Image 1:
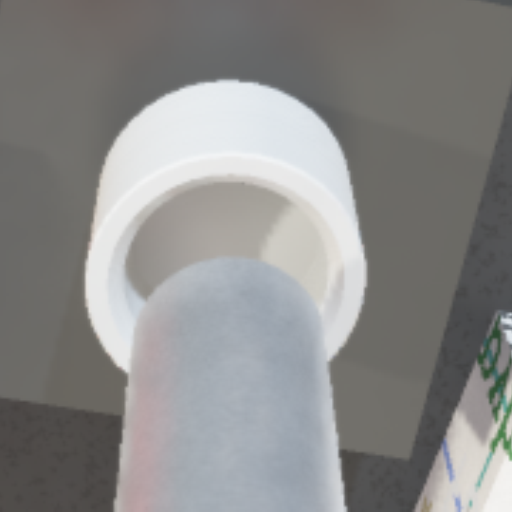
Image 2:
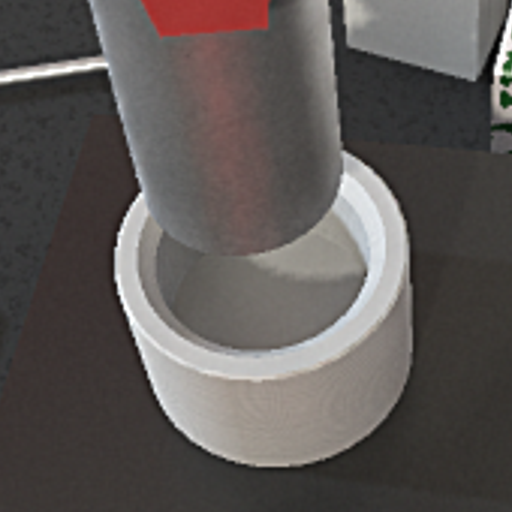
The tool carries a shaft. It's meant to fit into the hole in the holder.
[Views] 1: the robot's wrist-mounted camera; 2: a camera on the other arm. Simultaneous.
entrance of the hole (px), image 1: (226, 283)
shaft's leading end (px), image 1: (228, 345)
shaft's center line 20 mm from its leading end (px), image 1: (229, 440)
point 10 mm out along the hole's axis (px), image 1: (227, 322)
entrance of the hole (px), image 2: (260, 248)
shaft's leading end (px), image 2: (241, 170)
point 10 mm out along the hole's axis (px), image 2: (251, 202)
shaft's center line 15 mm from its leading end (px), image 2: (226, 88)
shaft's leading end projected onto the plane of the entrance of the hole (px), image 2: (256, 247)
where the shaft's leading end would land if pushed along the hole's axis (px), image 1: (227, 280)
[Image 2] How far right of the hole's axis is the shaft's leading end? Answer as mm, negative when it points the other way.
-0.5
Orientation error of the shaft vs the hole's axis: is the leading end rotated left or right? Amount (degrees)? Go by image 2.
0.0 deg
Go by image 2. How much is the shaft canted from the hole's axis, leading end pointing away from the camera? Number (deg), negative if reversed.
0.3
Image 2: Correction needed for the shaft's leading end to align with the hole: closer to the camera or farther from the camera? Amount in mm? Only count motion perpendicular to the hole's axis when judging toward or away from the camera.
0.2 mm closer
